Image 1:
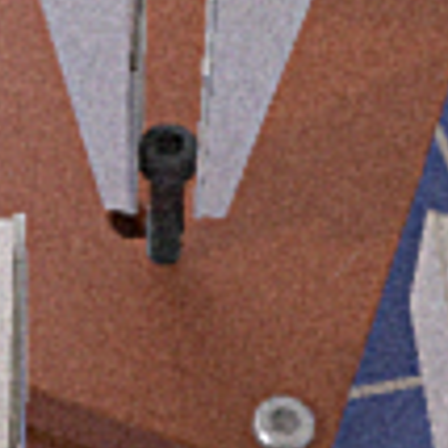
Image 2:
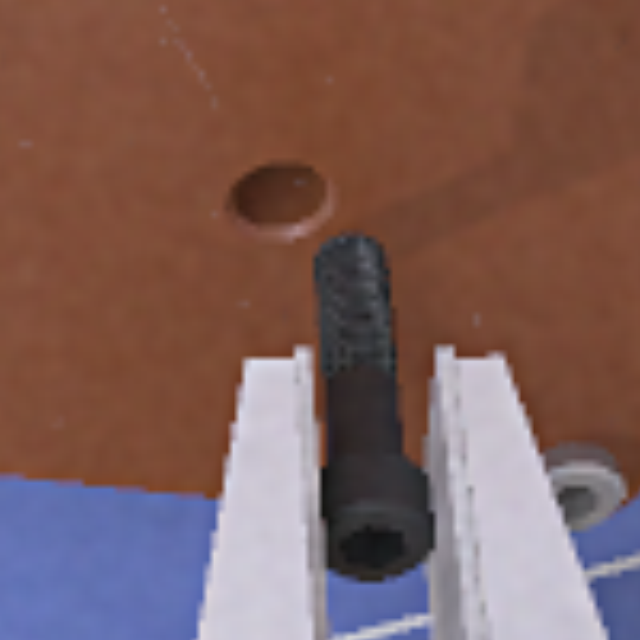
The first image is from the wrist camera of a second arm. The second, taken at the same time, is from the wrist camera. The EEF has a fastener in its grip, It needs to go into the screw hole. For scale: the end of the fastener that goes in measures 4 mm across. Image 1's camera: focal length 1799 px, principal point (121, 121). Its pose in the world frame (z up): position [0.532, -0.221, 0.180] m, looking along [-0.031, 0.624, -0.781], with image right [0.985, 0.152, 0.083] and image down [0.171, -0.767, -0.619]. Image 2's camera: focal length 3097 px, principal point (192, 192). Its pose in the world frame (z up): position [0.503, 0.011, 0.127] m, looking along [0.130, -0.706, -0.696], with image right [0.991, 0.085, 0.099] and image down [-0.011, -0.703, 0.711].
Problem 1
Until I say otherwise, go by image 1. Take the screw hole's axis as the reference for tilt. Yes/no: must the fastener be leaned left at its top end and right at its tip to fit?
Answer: no
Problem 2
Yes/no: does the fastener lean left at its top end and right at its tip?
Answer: yes
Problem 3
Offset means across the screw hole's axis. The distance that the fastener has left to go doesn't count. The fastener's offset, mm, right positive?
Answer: 4.1 mm
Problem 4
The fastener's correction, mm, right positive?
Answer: -4.1 mm
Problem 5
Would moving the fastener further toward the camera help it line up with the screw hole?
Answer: No
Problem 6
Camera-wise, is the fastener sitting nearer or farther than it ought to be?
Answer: nearer
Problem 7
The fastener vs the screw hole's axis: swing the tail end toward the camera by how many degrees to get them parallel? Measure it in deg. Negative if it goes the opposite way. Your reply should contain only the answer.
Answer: 0
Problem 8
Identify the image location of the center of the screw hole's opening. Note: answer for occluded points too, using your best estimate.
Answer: (133, 218)
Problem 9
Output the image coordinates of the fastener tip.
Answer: (164, 252)
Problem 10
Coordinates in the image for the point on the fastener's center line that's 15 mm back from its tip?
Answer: (167, 170)
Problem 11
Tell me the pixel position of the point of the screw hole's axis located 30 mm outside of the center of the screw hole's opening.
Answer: (159, 45)
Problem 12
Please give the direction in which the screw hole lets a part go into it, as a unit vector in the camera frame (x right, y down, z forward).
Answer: [-0.08, 0.62, 0.78]
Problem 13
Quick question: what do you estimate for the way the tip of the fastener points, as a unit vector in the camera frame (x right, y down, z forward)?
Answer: [-0.01, 0.63, 0.78]
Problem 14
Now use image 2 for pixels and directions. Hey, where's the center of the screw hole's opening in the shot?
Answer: (281, 201)
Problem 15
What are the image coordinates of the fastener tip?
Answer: (350, 257)
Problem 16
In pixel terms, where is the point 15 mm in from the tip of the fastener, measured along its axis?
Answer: (367, 475)
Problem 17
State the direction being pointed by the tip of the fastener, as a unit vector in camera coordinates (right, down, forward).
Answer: [-0.02, -0.71, 0.70]
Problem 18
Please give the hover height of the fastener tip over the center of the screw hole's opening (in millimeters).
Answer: 0.3 mm
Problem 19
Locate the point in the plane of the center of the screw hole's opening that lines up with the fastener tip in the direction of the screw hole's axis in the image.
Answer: (349, 253)
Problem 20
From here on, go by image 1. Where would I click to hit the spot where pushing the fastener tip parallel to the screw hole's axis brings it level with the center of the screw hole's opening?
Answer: (164, 253)
